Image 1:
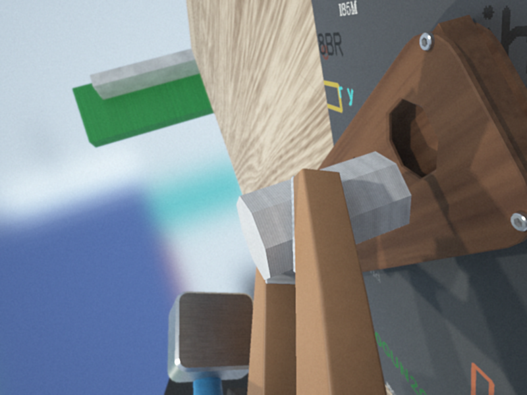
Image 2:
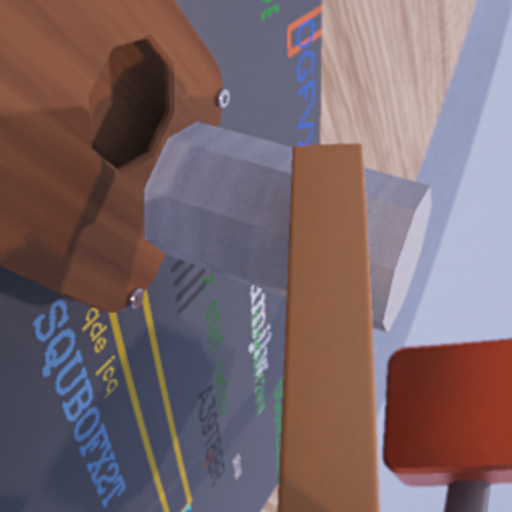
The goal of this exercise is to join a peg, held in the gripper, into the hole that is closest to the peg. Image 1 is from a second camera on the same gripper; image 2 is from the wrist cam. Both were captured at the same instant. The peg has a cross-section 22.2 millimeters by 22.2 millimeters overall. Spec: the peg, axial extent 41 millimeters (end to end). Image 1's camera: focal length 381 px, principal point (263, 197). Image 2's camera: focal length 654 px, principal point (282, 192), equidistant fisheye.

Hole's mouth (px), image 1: (409, 140)
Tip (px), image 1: (384, 191)
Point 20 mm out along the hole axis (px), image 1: (351, 159)
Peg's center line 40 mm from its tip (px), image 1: (256, 237)
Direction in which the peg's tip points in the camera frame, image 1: [0.92, -0.31, 0.24]
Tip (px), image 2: (181, 188)
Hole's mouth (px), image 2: (135, 104)
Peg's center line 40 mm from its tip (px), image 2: (401, 258)
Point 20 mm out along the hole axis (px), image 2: (224, 124)
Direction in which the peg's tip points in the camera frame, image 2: [-0.90, -0.27, 0.33]
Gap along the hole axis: 15.6 mm
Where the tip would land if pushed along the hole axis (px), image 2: (113, 169)
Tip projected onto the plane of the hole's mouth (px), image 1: (430, 174)

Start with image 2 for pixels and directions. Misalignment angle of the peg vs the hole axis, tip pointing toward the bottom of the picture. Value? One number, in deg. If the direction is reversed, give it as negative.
-2

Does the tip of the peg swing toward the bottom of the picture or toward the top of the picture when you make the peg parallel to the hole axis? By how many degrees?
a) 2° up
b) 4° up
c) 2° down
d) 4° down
c

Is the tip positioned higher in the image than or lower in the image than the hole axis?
Lower

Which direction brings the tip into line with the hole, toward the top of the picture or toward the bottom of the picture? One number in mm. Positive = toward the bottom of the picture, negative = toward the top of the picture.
-12.7

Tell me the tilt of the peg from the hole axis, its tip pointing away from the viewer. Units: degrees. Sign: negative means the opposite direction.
-4

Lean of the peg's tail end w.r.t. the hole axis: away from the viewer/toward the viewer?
Away

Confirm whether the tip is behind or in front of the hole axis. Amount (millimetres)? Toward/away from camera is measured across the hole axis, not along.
In front, 1.7 mm

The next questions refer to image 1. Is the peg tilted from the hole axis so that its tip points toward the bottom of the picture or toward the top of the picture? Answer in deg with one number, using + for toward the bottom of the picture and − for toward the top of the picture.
0
